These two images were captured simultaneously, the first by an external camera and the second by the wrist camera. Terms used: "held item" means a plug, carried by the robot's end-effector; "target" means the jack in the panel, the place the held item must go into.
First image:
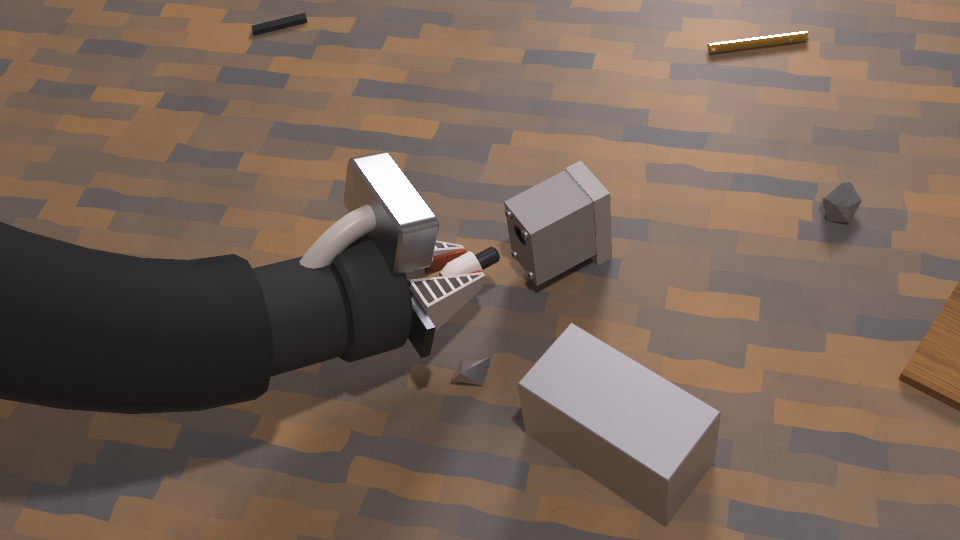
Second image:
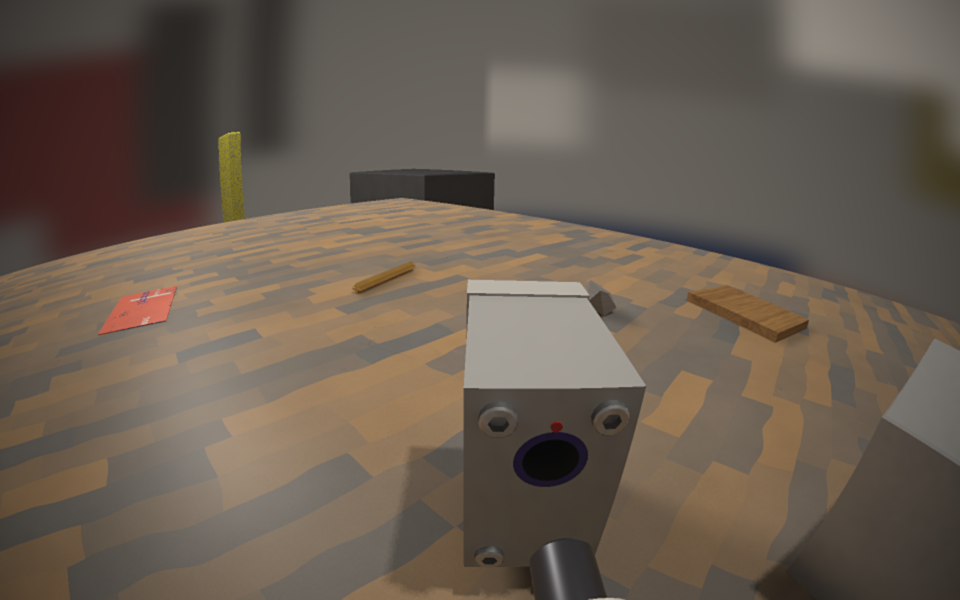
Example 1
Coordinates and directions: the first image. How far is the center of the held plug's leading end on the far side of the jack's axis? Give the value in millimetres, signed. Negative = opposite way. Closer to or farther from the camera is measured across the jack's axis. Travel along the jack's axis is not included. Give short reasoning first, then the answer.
The first image: tip at (496, 252), jack at (519, 235)
The second image: tip at (560, 551), jack at (550, 461)
Let g be the gap along the axis, d the offset away from the first image's camera, and s the offset downward in the first image
s ≈ 2.8 mm
In the first image it looks 16.6 mm out along the axis: 0.97 g + 0.26 d = 16.6
In the second image it looks -1.4 mm across the axis (right is positive): -0.78 d + 0.63 s = -1.4
Solving: g = 16.0 mm, d = 4.1 mm
Answer: 4.1

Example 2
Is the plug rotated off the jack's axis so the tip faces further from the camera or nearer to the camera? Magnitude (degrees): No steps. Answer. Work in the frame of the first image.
Further, 2 deg

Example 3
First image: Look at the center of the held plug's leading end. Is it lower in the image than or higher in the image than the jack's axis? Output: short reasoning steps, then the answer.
Tip at (496, 252), jack at (519, 235)
Gap along the axis ≈ 16.1 mm
Pushed straight in, it lands at (520, 240)
Its miss has a component of 4.9 px toward the bottom of the picture
Scale that way ≈ 1.73 px/mm
Offset = 4.9 / 1.73 = 2.8 mm
Answer: Lower

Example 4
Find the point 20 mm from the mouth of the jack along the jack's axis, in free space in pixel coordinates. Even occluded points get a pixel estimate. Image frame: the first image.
(489, 250)

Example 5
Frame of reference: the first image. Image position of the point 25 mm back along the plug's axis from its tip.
(459, 272)

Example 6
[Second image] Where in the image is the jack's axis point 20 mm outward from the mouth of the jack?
(569, 553)

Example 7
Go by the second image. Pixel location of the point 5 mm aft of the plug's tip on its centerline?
(565, 576)

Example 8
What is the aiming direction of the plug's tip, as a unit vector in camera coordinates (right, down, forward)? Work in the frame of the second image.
[-0.03, -0.31, 0.95]

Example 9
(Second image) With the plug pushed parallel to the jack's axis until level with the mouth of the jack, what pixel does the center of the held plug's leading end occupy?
(547, 480)
